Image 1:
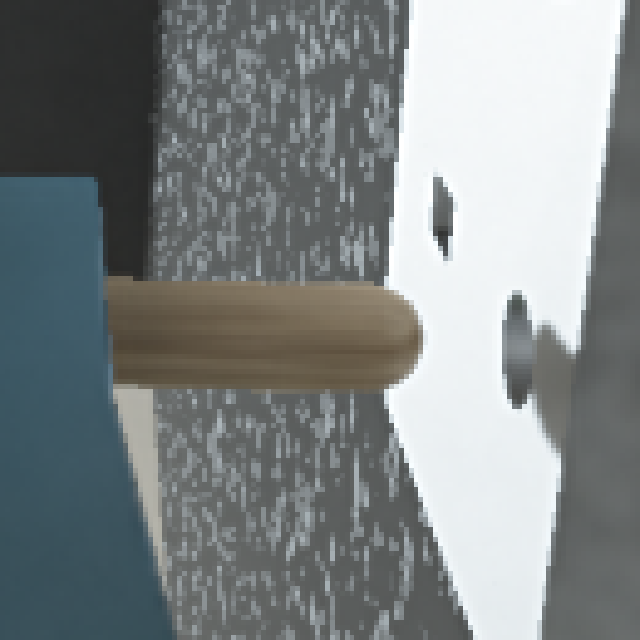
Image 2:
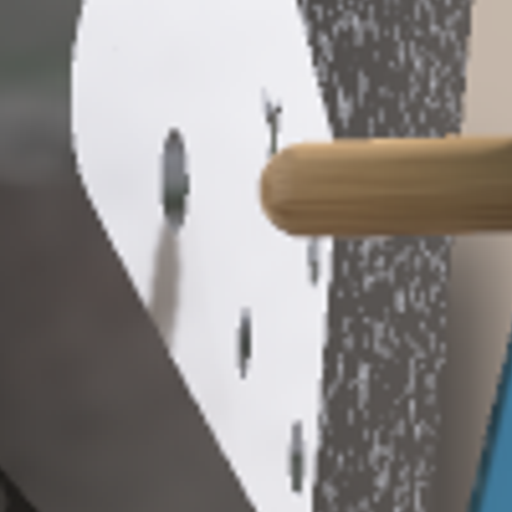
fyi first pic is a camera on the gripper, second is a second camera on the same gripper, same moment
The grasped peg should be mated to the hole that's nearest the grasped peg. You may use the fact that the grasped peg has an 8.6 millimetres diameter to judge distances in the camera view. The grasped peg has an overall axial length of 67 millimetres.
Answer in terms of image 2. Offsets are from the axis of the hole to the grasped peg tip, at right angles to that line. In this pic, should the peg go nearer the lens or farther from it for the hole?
Nearer
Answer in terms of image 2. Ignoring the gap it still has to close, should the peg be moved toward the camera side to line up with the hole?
Yes
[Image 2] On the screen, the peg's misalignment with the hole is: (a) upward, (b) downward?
(b) downward
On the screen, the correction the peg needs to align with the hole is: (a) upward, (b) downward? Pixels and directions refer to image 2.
(a) upward
